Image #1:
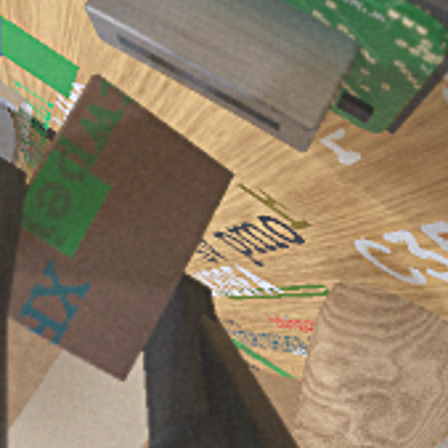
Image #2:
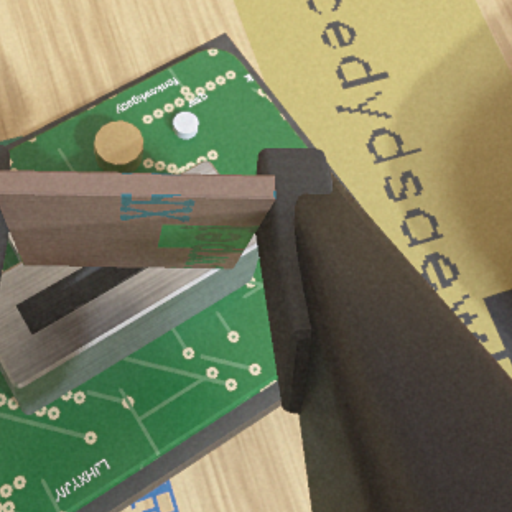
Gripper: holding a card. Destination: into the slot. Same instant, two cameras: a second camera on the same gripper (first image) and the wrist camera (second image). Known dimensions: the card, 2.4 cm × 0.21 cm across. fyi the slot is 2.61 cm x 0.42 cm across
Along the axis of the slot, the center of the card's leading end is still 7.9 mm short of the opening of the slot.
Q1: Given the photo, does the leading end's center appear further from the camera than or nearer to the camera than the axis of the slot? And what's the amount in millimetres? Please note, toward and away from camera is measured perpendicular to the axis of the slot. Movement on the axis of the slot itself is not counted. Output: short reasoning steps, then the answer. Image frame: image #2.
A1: Image #2: leading end at (128, 258), slot at (118, 265)
Image #1: leading end at (165, 125), slot at (196, 81)
Let g be the gap along the axis, d the offset away from image #2's camera, and s the offset to the right in image #2
s ≈ 1.3 mm
In image #2 it looks 0.8 mm out along the axis: 0.35 g + 0.94 d - 0.01 s = 0.8
In image #1 it looks 7.1 mm out along the axis: 0.97 g + 0.21 d - 0.08 s = 7.1
Solving: g = 7.9 mm, d = -2.1 mm
Answer: 2.1 mm nearer
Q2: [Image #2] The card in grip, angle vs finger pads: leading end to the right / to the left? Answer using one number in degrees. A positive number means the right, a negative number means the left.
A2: -1
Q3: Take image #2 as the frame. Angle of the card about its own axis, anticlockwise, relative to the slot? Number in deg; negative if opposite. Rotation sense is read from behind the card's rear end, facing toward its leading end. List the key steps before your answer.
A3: Across its leading end, its midline runs from (24, 256) to (232, 260)
Matched to the slot, that would run from (37, 313) to (216, 206)
So it's rolled about 32° clockwise
Answer: -32
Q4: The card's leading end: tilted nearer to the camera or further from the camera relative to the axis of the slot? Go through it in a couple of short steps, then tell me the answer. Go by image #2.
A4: If it were straight, the card would be seen about 21° from end-on
It's seen about 11° from end-on
Its rear end leans 21 - 11 = 10° nearer to the camera, so its leading end points further from the camera
Answer: Further
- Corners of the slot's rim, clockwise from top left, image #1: (115, 32), (280, 124), (278, 132), (119, 43)
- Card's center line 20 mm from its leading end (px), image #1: (92, 257)
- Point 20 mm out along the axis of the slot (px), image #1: (120, 206)
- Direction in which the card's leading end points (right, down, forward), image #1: [0.49, -0.84, 0.24]
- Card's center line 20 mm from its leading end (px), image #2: (132, 217)
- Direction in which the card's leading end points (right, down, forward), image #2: [-0.03, 0.38, 0.93]
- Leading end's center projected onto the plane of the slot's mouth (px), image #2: (128, 281)
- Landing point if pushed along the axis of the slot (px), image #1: (195, 76)
